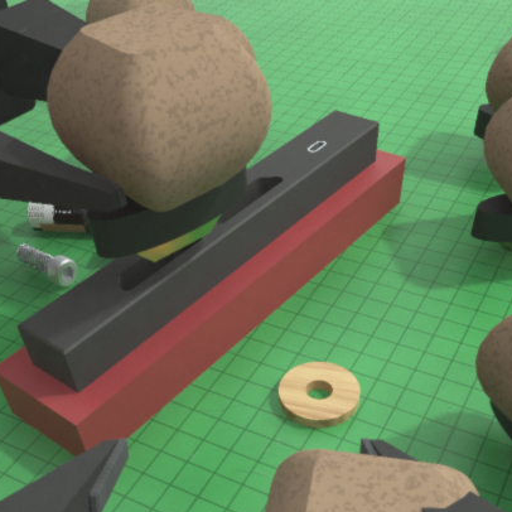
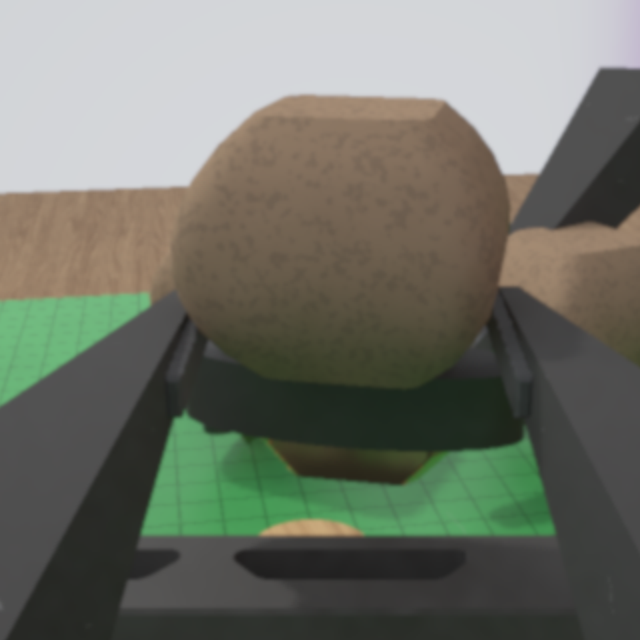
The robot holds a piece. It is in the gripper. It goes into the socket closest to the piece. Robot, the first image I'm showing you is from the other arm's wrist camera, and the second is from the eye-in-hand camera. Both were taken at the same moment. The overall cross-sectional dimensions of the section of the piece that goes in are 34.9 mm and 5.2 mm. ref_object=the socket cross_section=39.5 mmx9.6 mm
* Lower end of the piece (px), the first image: (179, 245)
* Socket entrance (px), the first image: (158, 258)
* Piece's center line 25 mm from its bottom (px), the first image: (168, 172)
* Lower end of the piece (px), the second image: (350, 477)
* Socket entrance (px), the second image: (351, 563)
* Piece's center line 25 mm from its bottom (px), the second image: (351, 340)
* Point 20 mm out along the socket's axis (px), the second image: (351, 453)
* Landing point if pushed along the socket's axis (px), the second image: (350, 527)
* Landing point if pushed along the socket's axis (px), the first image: (183, 270)
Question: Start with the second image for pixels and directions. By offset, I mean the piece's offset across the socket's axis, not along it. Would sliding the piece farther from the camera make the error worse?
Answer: Yes
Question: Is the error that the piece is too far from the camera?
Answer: Yes
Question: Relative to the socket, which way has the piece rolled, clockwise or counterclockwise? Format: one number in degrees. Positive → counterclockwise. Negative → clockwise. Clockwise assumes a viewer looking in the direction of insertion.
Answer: -10.4
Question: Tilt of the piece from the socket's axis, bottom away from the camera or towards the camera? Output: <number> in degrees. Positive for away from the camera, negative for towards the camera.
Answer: -0.4
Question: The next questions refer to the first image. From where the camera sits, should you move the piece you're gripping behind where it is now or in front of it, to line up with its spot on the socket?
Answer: Behind
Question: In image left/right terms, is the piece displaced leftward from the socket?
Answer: No
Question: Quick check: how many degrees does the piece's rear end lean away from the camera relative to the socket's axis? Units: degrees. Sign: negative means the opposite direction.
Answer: -0.6
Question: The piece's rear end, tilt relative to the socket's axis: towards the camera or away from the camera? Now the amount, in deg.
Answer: 0.6 degrees towards
